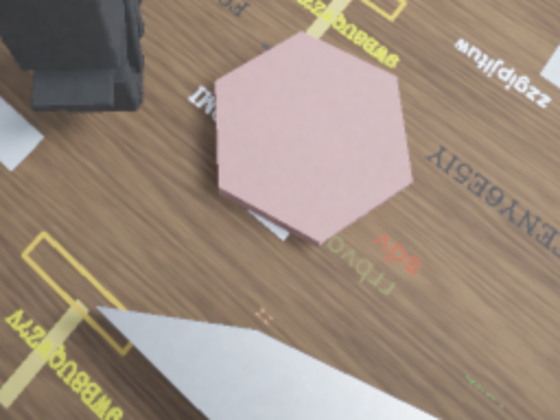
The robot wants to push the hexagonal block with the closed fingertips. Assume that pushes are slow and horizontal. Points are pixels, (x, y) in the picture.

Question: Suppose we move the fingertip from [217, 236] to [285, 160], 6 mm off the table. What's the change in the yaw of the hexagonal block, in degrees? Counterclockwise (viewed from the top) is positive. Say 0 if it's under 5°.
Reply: 0
